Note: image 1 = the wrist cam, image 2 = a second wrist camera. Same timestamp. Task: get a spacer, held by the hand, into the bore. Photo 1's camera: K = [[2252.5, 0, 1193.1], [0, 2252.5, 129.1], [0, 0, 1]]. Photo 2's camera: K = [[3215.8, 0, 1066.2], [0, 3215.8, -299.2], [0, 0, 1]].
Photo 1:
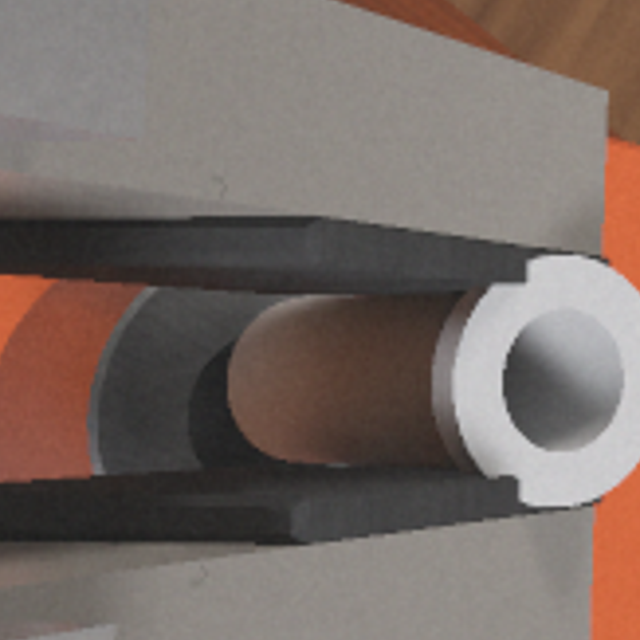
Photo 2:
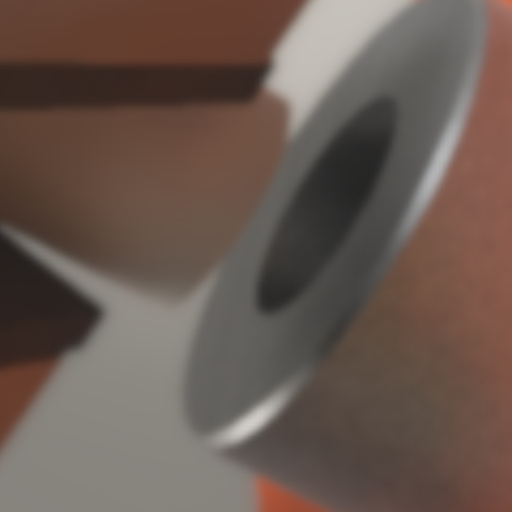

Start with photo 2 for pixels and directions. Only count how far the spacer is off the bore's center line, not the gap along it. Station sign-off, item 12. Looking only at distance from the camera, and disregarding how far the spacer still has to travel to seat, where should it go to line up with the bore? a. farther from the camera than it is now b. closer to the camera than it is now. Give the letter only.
b
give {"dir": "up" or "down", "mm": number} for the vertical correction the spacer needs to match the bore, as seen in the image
{"dir": "up", "mm": 2}
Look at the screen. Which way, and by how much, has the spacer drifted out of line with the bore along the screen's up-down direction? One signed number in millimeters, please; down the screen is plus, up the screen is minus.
+2 mm
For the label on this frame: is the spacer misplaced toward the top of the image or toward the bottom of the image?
Bottom
